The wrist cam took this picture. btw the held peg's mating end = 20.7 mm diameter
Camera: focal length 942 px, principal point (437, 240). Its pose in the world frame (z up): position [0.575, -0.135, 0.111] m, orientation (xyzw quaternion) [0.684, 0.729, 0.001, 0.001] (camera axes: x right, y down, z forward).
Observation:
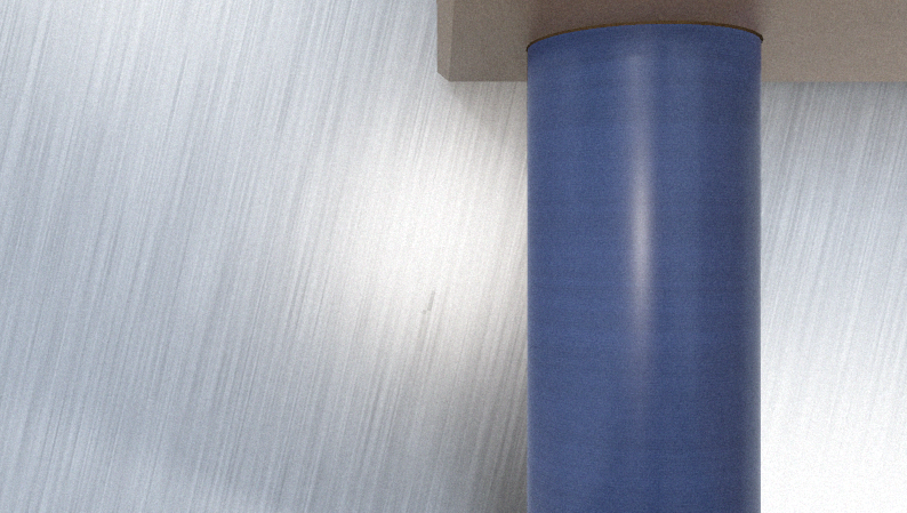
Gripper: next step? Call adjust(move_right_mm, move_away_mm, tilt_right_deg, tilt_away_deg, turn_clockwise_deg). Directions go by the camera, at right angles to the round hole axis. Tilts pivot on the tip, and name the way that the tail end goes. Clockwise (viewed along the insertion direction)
adjust(0.0, 0.0, 0, 0, 0)

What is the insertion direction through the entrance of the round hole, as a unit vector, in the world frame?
[-1.00, -0.06, 0.00]

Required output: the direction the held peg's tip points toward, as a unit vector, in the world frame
[-1.00, -0.06, 0.00]

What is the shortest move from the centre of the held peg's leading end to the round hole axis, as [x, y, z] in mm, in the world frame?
[0.0, 0.0, 0.0]
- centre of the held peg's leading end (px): (641, 49)
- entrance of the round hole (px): (641, 47)
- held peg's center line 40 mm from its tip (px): (640, 487)
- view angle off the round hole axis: 78.8°
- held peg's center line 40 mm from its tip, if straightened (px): (641, 488)
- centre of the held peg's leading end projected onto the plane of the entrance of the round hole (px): (641, 47)
